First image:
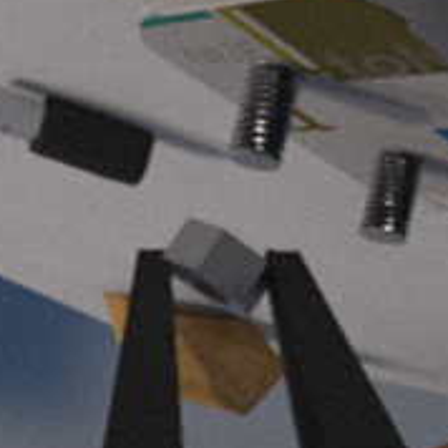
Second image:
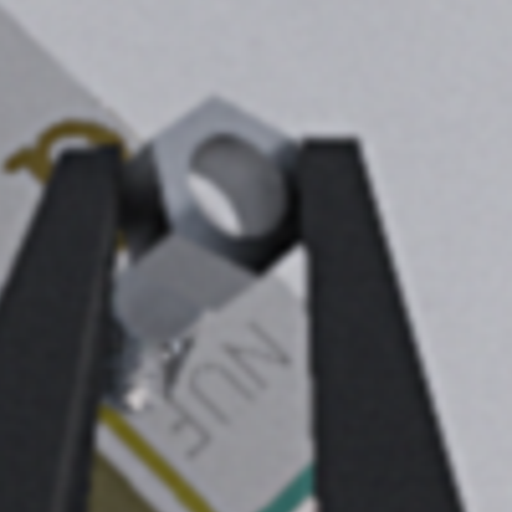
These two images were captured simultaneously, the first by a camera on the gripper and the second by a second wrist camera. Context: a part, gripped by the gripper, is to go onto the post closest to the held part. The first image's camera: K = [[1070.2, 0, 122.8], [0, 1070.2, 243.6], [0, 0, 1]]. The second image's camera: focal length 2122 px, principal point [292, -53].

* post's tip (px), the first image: [253, 162]
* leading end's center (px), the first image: [231, 247]
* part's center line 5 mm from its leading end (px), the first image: [211, 277]
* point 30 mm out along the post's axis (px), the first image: [200, 371]
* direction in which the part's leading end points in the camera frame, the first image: [0.55, -0.81, 0.17]
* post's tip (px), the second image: [161, 297]
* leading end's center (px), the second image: [191, 222]
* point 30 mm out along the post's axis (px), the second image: [239, 99]
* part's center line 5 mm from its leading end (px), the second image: [224, 194]
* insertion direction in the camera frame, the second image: [-0.23, 0.58, 0.78]
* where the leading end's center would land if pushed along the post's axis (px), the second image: [161, 298]
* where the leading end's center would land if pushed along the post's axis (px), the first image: [253, 162]
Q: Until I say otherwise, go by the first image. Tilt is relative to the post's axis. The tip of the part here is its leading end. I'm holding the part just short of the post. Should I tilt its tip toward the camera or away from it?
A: Toward the camera.
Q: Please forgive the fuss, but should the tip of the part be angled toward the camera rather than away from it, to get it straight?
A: Yes
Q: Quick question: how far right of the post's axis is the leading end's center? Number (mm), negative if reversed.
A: 0.0
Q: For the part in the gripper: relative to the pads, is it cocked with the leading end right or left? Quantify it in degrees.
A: right, 33°
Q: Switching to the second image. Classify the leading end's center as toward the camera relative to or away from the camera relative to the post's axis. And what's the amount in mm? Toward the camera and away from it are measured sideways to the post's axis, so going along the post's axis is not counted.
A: toward, 0.1 mm
